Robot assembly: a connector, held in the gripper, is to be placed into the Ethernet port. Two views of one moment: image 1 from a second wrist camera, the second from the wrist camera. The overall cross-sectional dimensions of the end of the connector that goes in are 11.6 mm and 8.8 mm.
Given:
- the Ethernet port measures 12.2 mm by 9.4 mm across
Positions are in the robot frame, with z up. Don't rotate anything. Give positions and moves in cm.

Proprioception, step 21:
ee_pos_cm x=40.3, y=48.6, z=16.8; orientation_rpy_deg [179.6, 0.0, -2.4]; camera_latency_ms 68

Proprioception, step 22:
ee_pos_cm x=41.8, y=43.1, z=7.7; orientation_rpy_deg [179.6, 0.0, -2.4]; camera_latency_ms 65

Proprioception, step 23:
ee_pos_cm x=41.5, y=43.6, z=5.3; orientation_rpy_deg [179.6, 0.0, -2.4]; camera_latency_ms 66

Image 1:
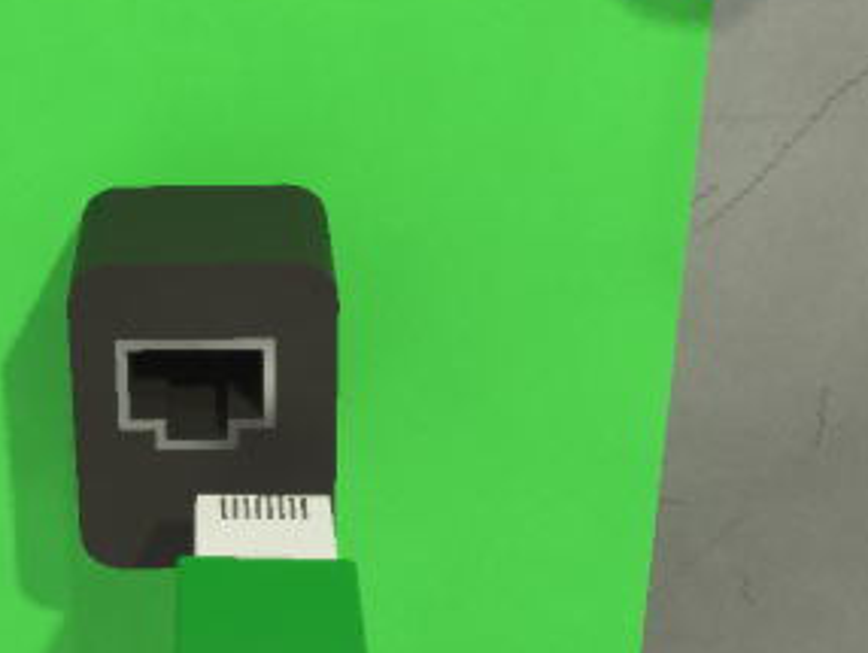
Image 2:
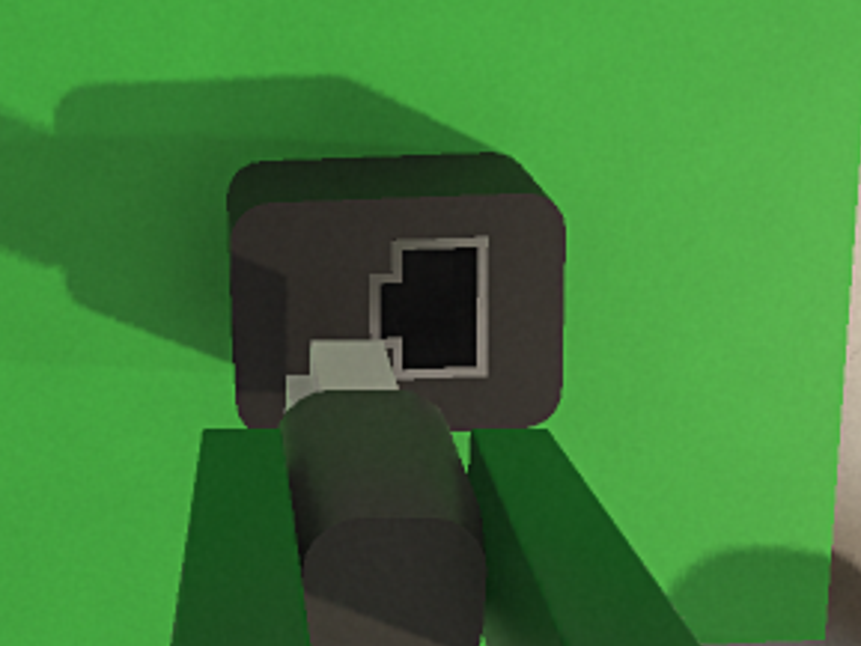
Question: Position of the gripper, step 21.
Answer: x=40.3, y=48.6, z=16.8

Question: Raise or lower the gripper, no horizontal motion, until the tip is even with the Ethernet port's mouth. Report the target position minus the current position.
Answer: x=0.0, y=0.0, z=-0.8
